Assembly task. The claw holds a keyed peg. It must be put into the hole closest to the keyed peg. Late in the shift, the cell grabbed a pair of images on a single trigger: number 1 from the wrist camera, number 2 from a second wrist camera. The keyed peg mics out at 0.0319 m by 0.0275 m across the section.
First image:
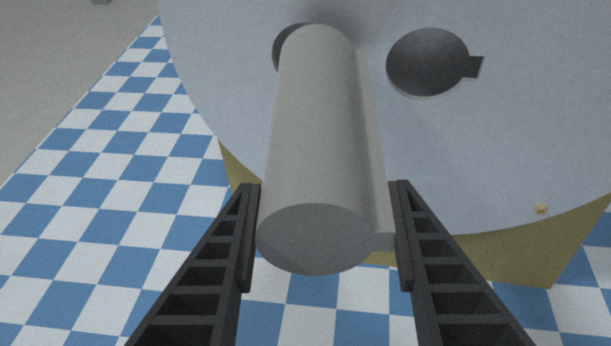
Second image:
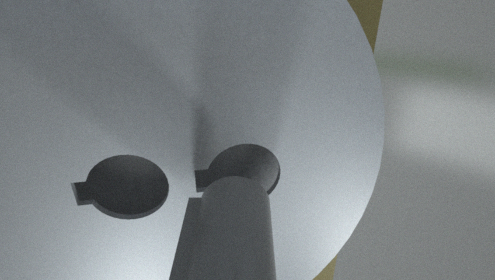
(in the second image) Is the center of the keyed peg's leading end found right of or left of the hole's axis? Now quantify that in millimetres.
left, 6 mm
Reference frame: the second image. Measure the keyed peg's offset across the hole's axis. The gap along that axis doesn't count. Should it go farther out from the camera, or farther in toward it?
Farther in toward the camera, 5 mm.
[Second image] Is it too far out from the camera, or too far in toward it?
Too far out from the camera, 5 mm.
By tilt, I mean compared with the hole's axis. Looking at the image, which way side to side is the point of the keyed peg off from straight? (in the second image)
Right
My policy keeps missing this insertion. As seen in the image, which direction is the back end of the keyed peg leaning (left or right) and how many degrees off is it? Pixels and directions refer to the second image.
Left, 10.4 degrees
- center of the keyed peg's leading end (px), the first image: (316, 59)
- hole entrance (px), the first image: (308, 59)
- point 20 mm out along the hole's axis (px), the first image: (298, 86)
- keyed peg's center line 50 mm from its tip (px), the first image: (315, 144)
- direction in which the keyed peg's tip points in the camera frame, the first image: [0.02, -0.70, 0.71]
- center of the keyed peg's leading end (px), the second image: (235, 204)
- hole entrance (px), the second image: (244, 176)
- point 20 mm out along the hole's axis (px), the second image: (253, 207)
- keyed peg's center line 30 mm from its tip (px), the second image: (232, 265)
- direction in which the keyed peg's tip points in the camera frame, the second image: [0.00, -0.49, 0.87]
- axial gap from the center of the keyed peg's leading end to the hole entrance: 10 mm
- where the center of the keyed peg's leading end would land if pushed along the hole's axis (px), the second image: (231, 189)
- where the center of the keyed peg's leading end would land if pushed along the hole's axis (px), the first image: (321, 46)
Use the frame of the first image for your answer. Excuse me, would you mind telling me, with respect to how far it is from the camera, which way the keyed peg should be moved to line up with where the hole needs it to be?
Farther from the camera
